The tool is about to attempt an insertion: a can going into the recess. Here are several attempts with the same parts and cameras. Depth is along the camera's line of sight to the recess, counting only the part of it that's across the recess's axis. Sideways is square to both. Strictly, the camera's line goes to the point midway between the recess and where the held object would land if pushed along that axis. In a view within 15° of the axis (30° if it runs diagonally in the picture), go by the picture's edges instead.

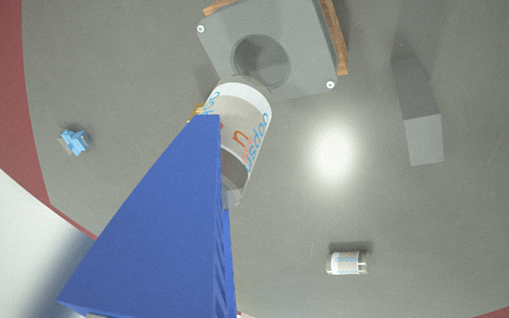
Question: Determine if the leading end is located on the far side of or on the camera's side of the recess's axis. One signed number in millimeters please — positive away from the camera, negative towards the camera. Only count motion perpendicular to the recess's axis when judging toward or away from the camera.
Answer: 7.4
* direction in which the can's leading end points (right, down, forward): [0.28, -0.75, 0.59]

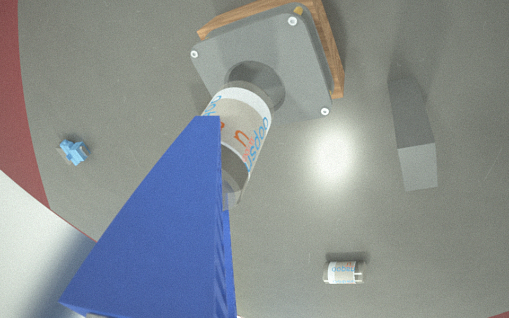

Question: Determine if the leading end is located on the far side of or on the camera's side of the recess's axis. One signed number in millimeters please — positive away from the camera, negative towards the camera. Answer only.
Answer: 0.0
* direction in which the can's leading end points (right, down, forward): [0.28, -0.69, 0.67]

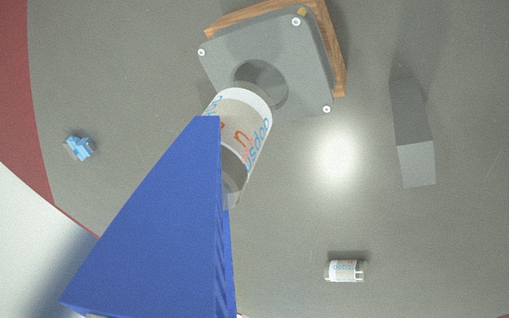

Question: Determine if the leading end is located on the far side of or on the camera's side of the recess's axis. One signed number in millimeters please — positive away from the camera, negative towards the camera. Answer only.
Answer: -2.4
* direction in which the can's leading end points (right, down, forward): [0.30, -0.68, 0.67]

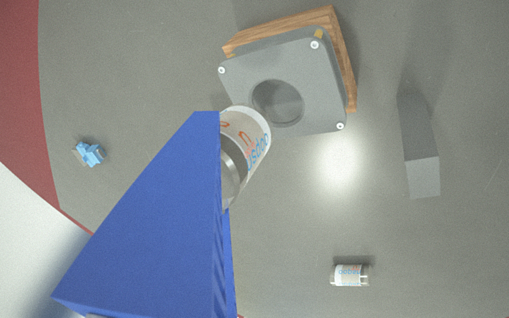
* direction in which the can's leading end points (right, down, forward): [0.29, -0.41, 0.87]

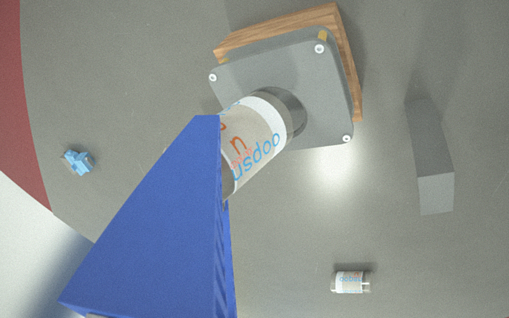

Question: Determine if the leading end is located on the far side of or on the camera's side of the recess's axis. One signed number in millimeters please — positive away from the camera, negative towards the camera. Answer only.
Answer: -5.5
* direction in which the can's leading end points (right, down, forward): [0.60, -0.51, 0.62]

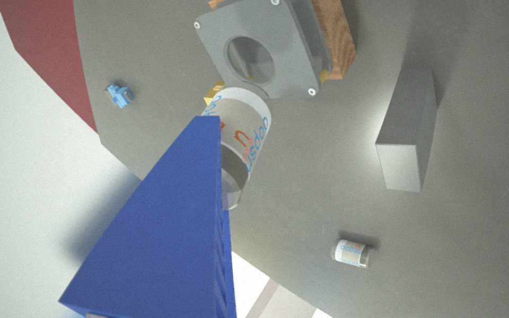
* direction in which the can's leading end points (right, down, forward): [0.28, -0.69, 0.67]

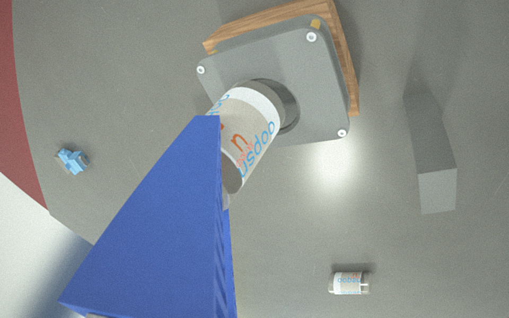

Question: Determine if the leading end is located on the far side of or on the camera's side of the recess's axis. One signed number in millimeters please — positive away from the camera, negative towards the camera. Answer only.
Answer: -2.3
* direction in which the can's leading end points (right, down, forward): [0.45, -0.67, 0.59]

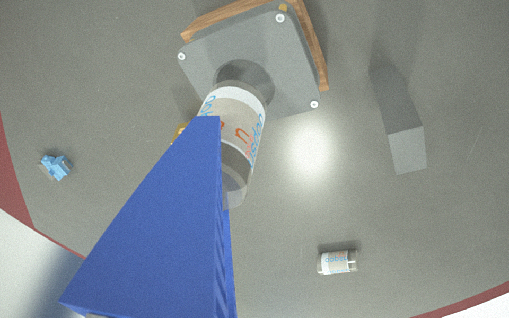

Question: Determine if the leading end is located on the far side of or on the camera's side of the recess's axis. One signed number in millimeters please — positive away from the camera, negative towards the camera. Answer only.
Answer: 0.0
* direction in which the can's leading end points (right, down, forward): [0.16, -0.70, 0.69]
